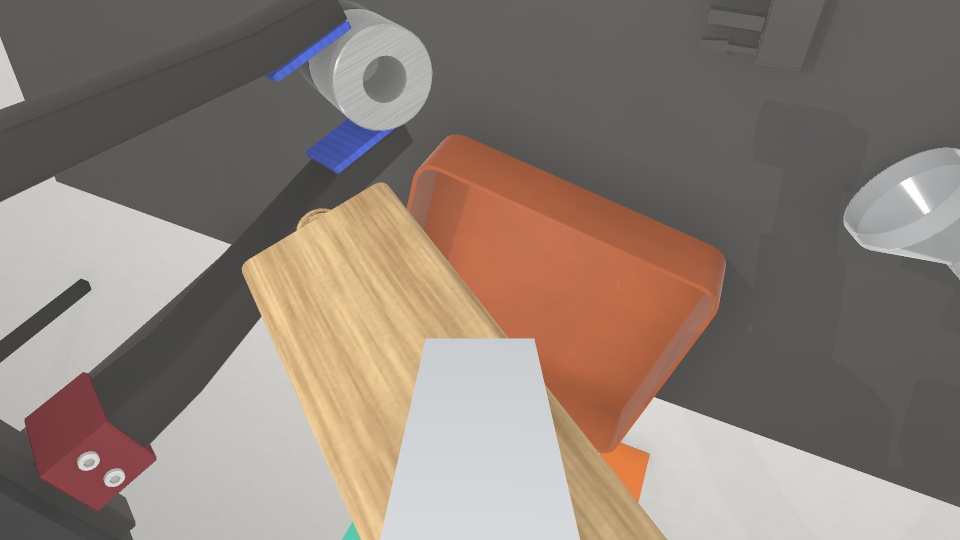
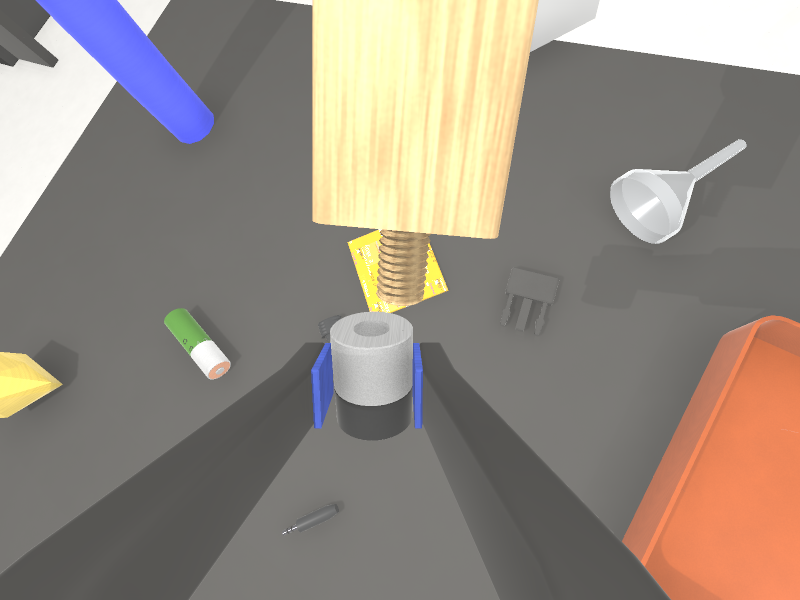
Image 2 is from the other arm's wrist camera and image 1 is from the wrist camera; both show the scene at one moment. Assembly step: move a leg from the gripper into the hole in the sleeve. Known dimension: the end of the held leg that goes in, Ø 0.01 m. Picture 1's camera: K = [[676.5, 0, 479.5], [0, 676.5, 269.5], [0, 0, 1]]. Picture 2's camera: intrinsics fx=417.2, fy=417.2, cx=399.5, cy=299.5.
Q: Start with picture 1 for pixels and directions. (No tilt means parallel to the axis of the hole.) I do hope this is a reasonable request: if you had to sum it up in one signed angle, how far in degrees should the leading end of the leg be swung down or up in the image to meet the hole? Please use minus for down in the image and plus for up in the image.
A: -6°

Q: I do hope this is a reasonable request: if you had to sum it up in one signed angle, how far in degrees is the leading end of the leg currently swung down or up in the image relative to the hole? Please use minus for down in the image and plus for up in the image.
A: +6°

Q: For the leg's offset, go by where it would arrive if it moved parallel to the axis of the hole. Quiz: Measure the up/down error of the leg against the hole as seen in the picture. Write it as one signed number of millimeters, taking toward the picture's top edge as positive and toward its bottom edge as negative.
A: -21 mm

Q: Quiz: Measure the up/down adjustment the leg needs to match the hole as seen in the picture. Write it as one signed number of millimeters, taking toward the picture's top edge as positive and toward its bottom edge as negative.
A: +21 mm

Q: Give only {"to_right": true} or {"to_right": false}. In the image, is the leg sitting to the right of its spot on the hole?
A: {"to_right": false}
